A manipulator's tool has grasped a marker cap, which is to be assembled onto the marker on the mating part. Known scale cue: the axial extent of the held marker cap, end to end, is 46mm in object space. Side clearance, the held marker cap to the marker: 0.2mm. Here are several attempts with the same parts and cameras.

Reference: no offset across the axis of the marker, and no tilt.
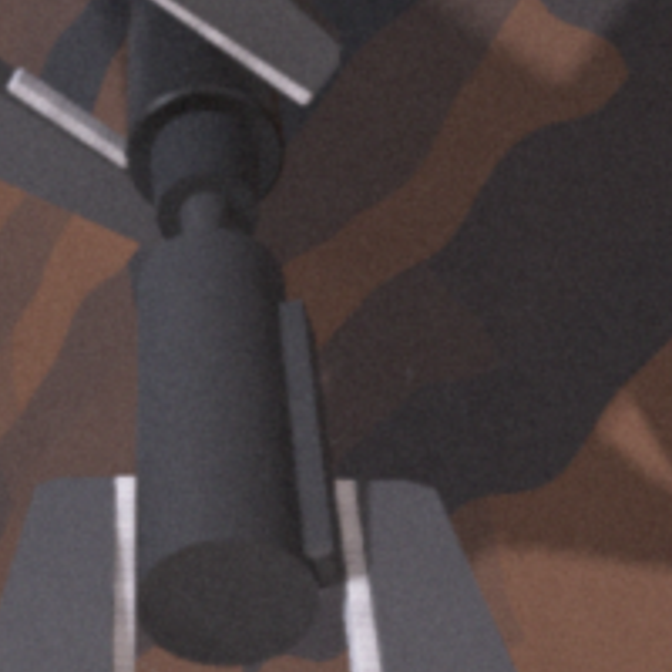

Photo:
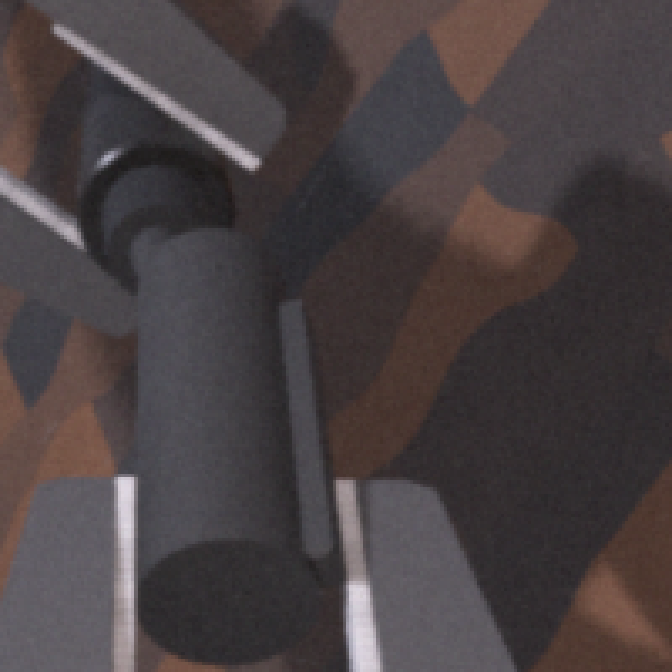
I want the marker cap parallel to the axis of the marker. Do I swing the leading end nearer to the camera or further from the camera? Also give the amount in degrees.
Further, 14°
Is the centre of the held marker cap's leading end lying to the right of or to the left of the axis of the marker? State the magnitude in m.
Right, 0.0056 m
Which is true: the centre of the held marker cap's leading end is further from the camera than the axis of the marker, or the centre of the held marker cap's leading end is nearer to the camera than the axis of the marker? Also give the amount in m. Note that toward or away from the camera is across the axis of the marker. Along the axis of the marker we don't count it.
0.0000 m
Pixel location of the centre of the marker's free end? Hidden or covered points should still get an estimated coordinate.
(160,281)

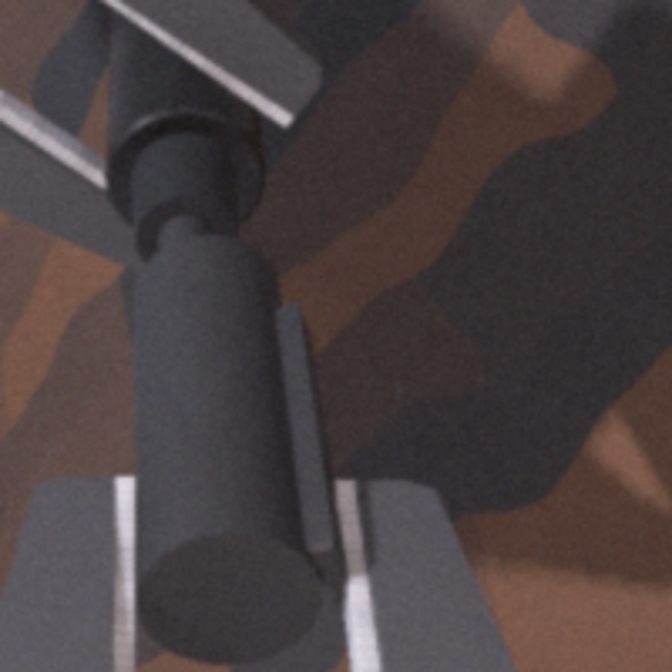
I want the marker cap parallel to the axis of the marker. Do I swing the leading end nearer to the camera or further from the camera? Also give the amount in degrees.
Nearer, 1°
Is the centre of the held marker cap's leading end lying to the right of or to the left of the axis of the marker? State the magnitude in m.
Right, 0.0020 m
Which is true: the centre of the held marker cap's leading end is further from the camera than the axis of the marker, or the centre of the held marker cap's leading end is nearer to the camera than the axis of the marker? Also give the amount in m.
Nearer, 0.0003 m
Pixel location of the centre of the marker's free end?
(188,283)

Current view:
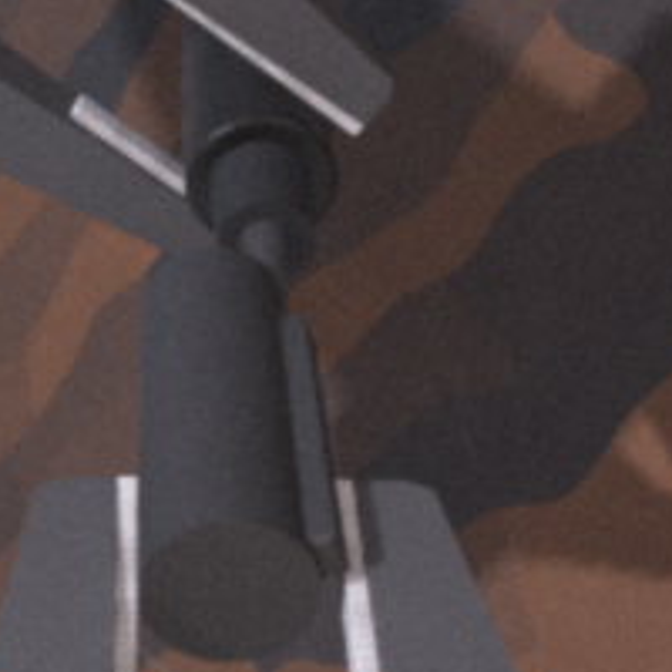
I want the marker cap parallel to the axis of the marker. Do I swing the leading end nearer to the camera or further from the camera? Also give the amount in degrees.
Nearer, 5°
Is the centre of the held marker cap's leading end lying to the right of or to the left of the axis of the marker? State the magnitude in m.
Left, 0.0068 m
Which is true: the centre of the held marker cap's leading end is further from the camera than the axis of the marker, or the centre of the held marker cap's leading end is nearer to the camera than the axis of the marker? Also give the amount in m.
Nearer, 0.0055 m
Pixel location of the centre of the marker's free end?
(271,283)

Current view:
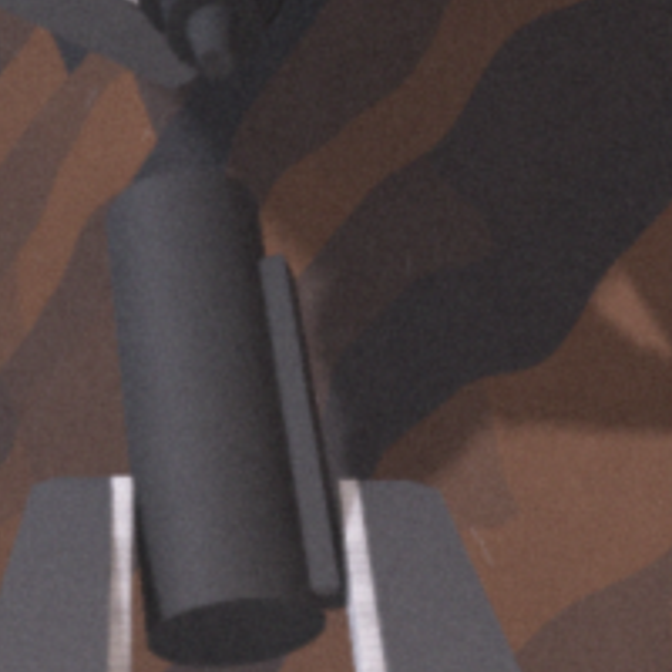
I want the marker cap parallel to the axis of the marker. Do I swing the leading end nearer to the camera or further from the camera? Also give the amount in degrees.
Further, 20°
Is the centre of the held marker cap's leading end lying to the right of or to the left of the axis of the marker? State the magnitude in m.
Left, 0.0047 m
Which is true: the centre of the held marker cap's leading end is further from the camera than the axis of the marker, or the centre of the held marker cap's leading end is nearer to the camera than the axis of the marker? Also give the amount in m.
Further, 0.0026 m
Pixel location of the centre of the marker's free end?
(216,63)

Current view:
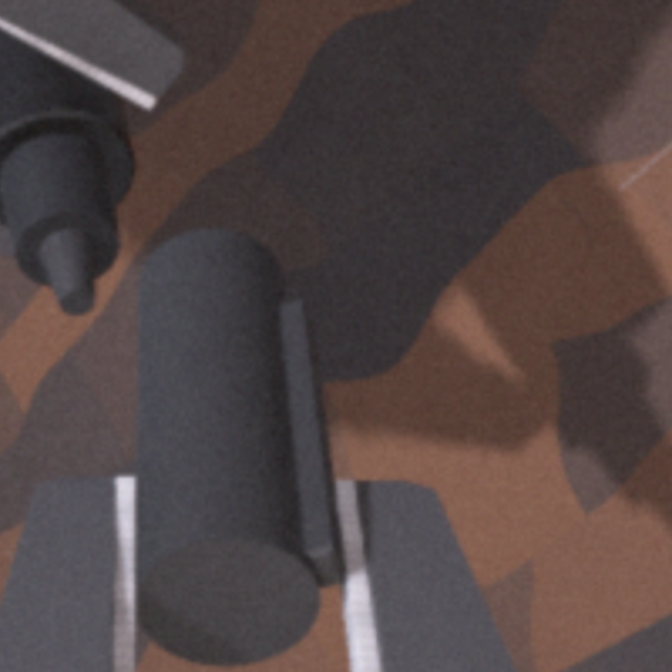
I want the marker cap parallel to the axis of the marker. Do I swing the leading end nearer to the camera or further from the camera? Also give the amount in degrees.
Nearer, 10°
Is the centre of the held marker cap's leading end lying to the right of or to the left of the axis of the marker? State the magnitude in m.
Right, 0.0148 m
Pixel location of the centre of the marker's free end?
(77,303)
